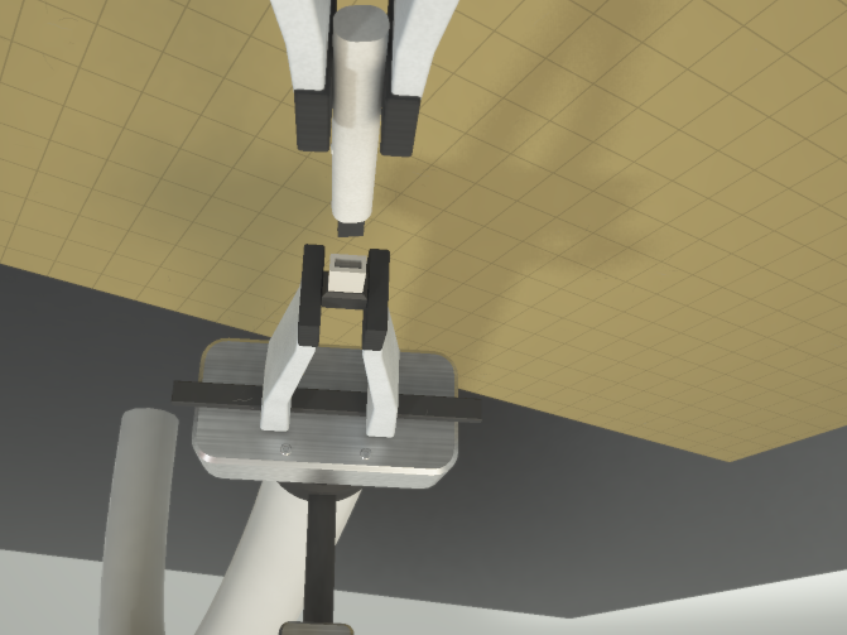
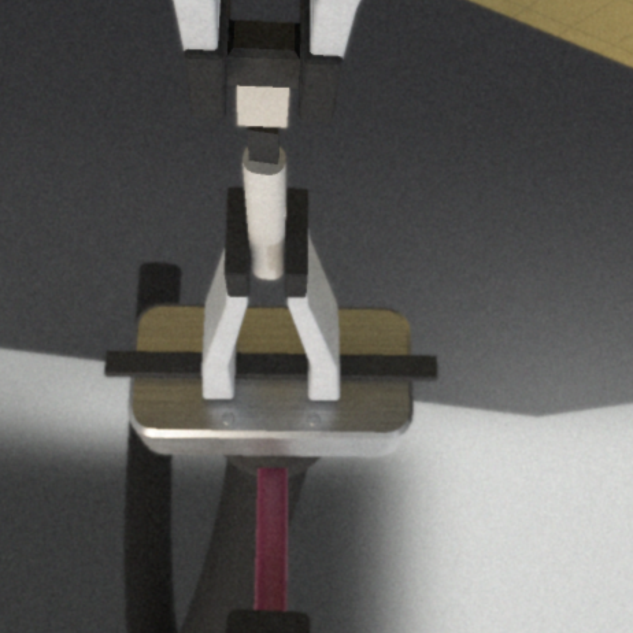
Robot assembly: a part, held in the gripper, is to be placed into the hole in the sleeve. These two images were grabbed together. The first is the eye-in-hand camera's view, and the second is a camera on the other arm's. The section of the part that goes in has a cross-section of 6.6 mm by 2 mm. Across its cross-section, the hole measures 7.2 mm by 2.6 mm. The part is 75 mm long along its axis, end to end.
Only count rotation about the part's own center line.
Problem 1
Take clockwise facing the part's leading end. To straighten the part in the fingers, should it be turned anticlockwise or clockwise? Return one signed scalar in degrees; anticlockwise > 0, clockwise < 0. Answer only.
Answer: 7
